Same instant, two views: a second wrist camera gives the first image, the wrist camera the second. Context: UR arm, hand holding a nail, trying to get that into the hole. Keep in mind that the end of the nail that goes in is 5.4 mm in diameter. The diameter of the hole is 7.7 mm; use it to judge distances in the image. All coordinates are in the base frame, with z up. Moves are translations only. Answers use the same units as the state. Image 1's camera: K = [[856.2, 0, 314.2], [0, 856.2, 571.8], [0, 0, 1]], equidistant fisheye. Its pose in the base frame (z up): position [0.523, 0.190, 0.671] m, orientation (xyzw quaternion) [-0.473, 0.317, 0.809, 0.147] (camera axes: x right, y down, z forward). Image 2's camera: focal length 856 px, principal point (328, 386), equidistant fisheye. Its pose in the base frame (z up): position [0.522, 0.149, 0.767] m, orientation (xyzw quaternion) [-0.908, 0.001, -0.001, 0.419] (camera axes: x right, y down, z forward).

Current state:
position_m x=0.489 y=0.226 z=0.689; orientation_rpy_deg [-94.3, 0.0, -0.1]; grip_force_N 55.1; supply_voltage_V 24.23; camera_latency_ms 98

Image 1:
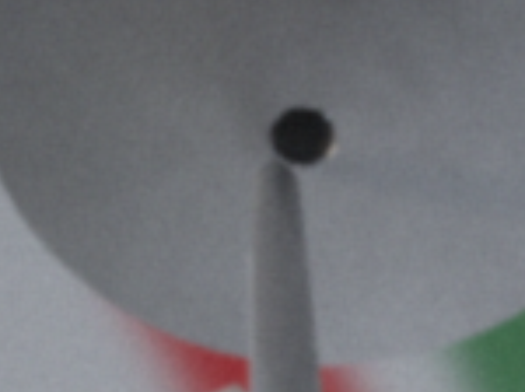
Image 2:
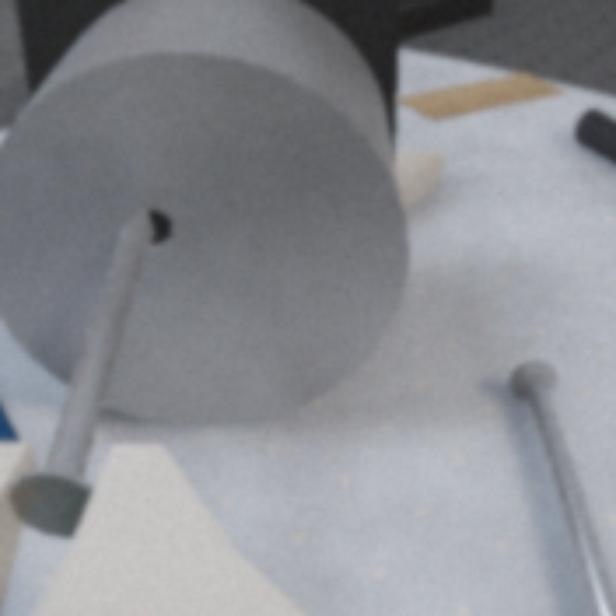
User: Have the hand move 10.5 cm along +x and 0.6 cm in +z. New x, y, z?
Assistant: x=0.594 y=0.226 z=0.695
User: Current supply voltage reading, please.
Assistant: 24.23 V
